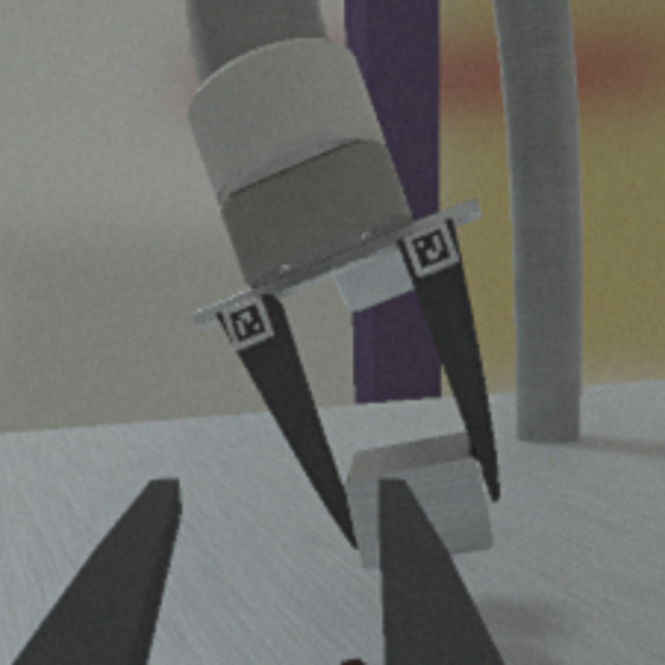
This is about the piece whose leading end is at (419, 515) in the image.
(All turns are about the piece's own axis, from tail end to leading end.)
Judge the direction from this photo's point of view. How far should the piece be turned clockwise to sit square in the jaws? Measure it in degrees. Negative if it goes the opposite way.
-9.9

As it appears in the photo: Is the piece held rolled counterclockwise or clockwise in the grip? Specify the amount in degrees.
9.9 degrees clockwise

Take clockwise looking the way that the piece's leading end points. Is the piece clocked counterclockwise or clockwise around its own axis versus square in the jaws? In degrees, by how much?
9.9 degrees counterclockwise

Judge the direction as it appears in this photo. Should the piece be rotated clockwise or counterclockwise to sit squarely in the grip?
Counterclockwise
